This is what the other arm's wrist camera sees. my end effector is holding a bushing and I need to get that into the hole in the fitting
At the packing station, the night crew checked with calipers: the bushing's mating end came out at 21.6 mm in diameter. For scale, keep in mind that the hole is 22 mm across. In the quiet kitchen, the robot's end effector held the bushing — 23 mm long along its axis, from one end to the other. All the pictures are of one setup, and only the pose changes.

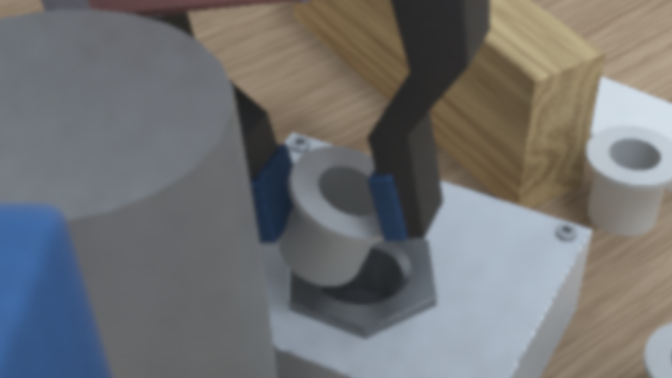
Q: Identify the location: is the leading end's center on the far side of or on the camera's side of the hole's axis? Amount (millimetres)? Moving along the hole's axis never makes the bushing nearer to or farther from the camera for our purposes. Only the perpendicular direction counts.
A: far side, 0.8 mm
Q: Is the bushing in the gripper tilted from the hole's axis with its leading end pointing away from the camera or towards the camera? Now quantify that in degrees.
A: away, 6°
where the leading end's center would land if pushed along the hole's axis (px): [320, 266]

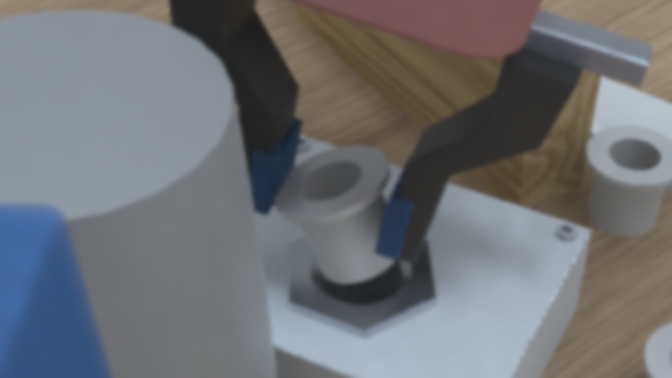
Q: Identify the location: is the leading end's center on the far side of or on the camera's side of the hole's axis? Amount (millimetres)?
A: 0.0 mm
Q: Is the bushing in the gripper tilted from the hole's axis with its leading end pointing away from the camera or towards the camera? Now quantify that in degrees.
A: towards, 6°
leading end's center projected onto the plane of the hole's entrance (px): [360, 269]

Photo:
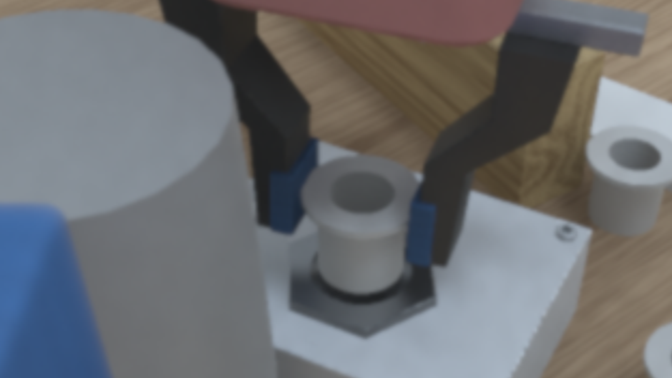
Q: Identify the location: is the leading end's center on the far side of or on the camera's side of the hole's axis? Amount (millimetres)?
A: 0.0 mm
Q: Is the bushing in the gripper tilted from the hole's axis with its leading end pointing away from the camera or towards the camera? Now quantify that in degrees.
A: 0°
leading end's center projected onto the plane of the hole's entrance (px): [360, 269]

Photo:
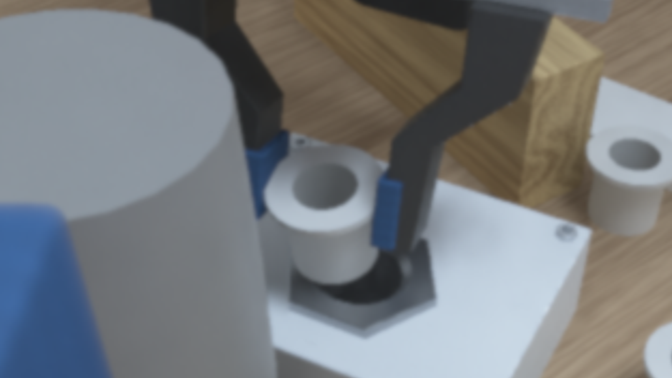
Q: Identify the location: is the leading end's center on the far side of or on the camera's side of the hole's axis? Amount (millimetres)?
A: far side, 2.2 mm
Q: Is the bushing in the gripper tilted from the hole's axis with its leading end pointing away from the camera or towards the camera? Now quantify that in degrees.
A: away, 5°
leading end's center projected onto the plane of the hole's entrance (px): [335, 263]

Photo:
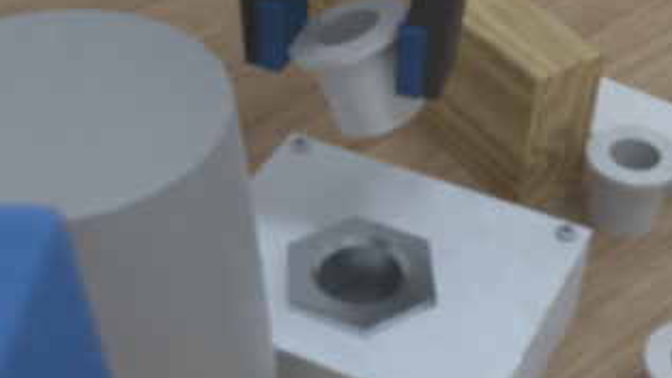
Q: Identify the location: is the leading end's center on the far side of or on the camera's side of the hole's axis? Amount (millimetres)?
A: far side, 14.8 mm
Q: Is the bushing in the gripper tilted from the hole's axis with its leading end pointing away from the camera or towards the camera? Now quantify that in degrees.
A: towards, 7°
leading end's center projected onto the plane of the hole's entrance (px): [378, 231]

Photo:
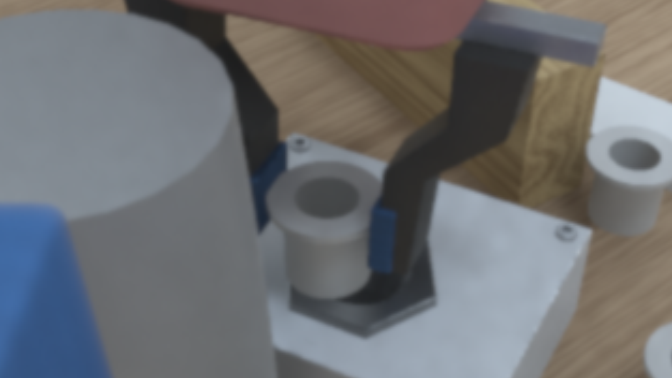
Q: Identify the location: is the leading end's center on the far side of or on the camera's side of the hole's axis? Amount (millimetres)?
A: camera's side, 1.0 mm
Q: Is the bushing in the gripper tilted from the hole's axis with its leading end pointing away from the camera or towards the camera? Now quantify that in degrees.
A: towards, 1°
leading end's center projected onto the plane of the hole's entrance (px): [327, 271]

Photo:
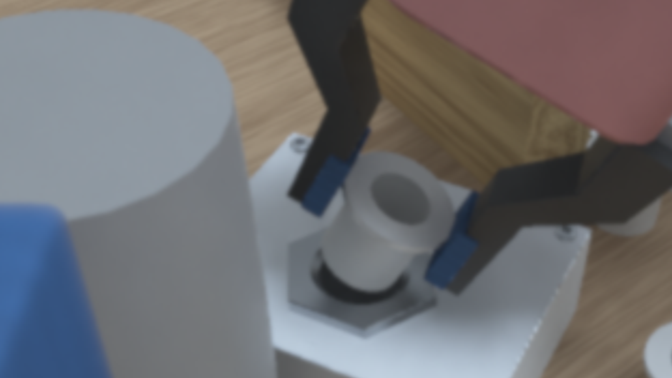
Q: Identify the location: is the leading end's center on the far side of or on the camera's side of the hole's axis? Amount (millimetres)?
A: 0.0 mm
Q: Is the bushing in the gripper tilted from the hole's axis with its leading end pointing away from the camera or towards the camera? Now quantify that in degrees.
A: away, 7°
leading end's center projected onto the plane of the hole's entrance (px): [360, 269]

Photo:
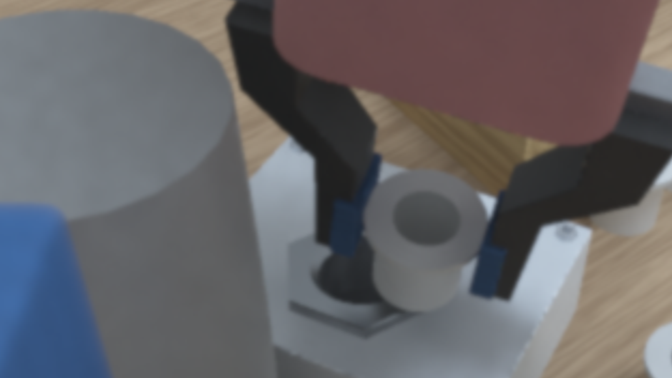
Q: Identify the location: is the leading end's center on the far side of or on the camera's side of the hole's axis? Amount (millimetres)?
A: camera's side, 7.0 mm
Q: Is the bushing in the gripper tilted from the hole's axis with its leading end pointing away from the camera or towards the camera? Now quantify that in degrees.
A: away, 12°
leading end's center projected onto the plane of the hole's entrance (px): [415, 290]
